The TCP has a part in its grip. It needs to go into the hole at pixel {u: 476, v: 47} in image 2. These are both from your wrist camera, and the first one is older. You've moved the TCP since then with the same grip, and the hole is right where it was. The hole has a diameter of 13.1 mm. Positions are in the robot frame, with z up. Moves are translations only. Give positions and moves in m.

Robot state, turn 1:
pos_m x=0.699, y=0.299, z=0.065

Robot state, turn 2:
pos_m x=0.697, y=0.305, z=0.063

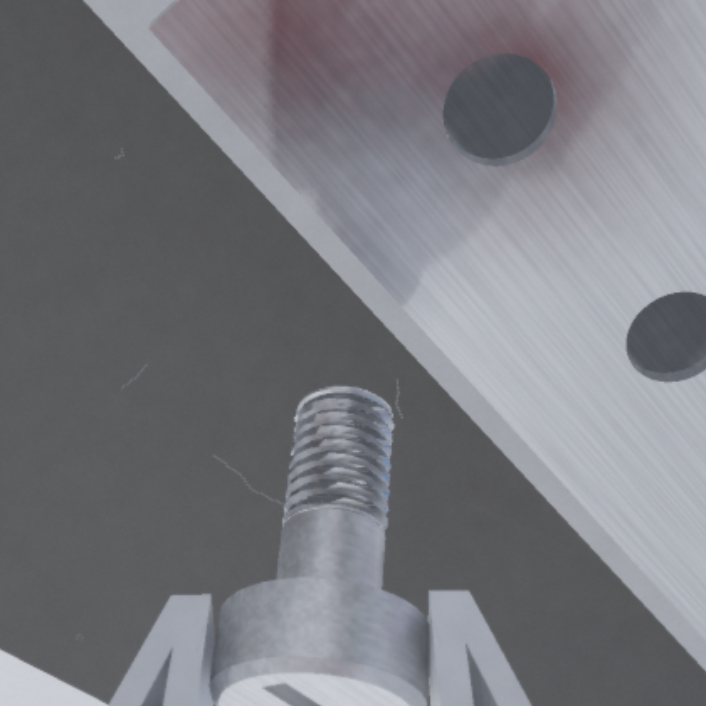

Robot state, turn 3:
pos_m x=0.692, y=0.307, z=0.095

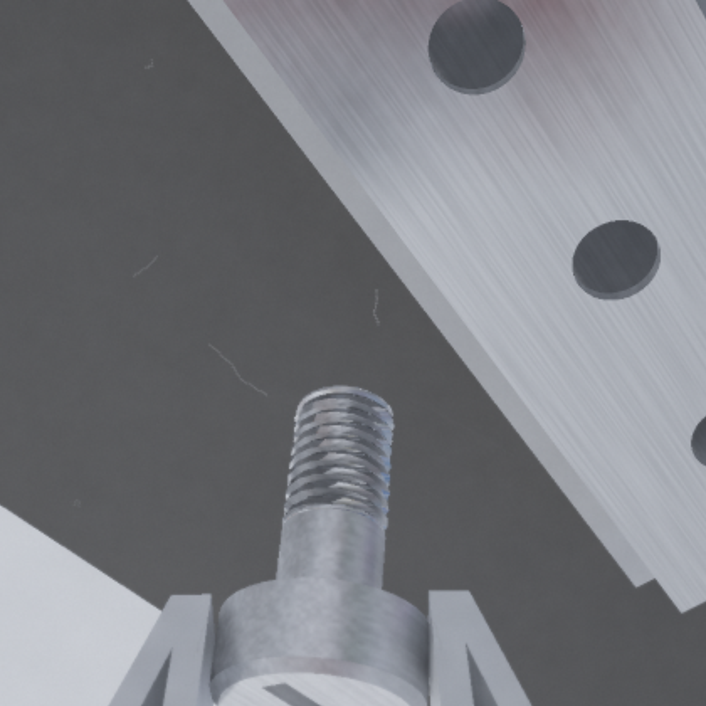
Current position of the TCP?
x=0.692, y=0.307, z=0.095
